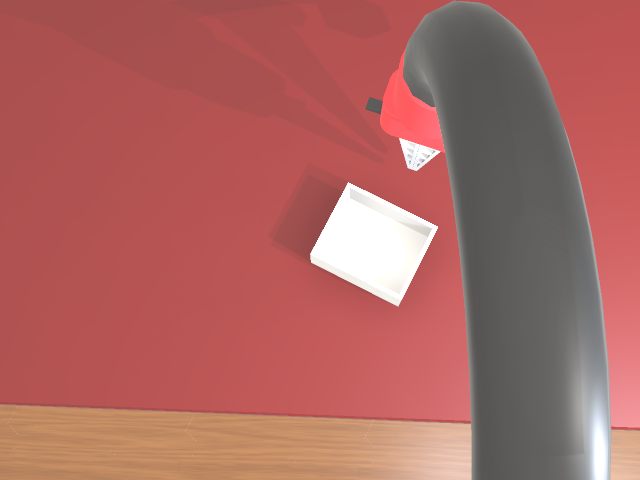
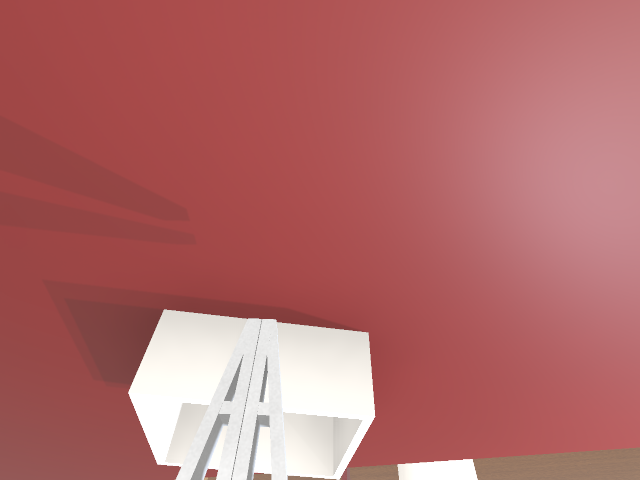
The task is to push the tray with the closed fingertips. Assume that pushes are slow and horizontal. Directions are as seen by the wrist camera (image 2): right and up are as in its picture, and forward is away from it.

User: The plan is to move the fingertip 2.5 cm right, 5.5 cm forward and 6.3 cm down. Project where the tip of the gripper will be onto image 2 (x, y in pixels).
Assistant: [334, 432]

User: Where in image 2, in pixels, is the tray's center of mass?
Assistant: [260, 391]

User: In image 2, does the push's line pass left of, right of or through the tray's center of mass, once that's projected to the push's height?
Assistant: Right of it

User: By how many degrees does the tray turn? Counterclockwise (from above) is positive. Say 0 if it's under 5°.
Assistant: -30
